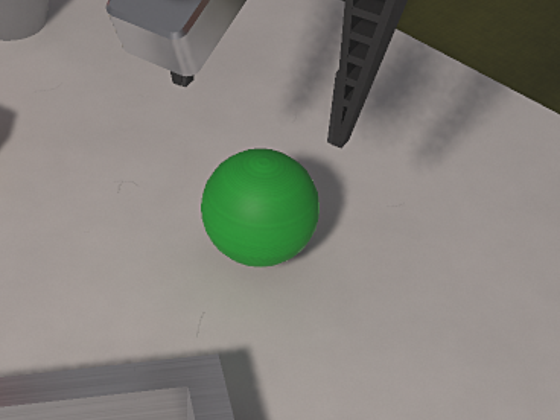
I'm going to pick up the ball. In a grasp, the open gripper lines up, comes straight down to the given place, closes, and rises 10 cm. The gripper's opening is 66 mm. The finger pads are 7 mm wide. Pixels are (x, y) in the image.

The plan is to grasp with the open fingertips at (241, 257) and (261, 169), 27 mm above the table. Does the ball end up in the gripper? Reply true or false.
true
